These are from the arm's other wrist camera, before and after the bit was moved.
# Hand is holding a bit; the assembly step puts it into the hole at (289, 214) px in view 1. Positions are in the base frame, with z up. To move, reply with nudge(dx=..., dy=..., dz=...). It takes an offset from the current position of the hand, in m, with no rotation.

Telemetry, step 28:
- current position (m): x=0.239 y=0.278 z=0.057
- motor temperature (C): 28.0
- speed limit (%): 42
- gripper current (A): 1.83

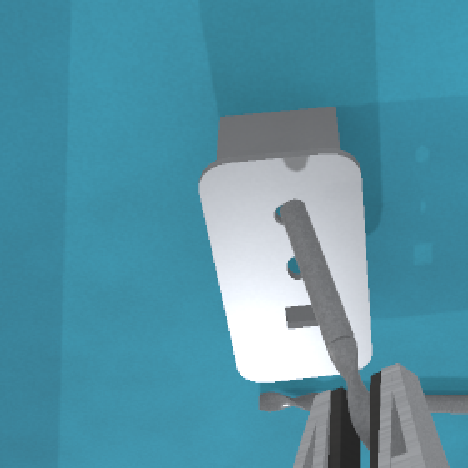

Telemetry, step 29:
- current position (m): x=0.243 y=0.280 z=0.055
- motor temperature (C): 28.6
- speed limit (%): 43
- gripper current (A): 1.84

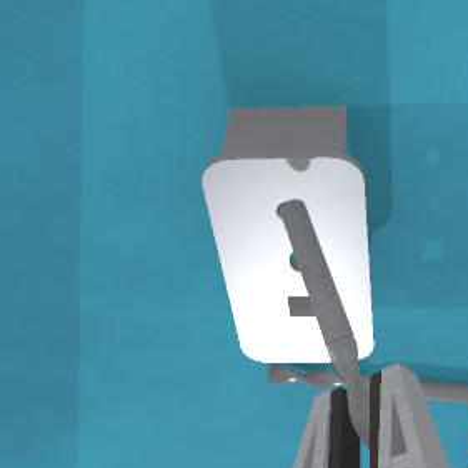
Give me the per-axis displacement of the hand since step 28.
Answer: x=0.004 y=0.002 z=-0.002
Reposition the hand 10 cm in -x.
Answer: nudge(dx=-0.100, dy=0.000, dz=0.000)
